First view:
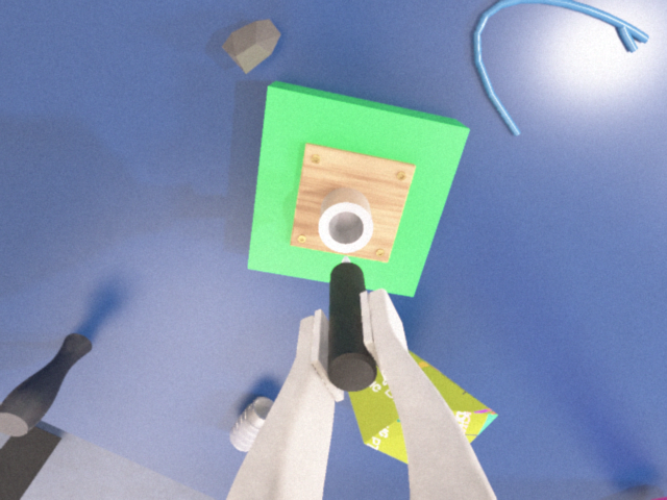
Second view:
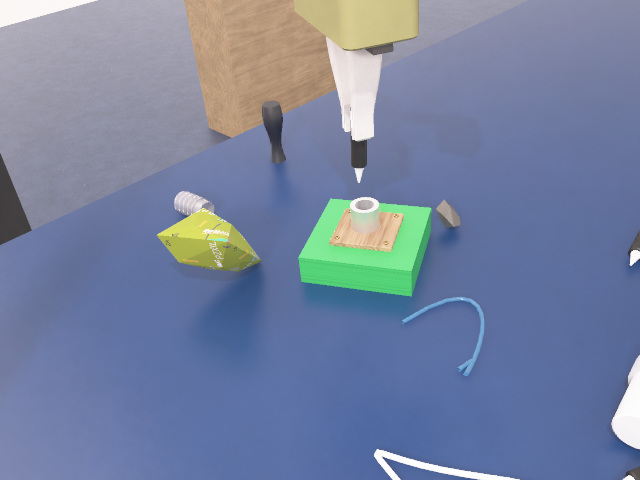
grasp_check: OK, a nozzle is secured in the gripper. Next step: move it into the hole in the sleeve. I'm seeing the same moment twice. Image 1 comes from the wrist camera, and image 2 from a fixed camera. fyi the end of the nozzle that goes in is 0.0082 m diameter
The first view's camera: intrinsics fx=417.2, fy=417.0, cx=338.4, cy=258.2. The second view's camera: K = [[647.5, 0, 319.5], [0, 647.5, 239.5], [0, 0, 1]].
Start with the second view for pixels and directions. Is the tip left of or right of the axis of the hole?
Left
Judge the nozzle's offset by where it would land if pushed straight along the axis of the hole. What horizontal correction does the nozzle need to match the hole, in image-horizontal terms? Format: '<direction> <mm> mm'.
right 3.4 mm
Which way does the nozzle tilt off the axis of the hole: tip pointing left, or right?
Left
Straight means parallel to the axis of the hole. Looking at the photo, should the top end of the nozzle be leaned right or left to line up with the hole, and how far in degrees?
Left, 3°
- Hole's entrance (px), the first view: (345, 228)
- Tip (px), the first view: (345, 257)
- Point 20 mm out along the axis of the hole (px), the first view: (346, 248)
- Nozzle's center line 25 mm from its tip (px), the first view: (347, 288)
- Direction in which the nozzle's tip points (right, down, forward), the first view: [-0.01, -0.43, 0.90]
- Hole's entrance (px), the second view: (364, 204)
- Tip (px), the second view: (359, 182)
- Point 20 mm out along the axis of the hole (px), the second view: (363, 183)
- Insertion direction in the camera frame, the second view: [0.08, 0.82, 0.57]
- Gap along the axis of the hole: 21.2 mm
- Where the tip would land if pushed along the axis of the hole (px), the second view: (360, 204)
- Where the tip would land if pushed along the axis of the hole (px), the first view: (345, 235)
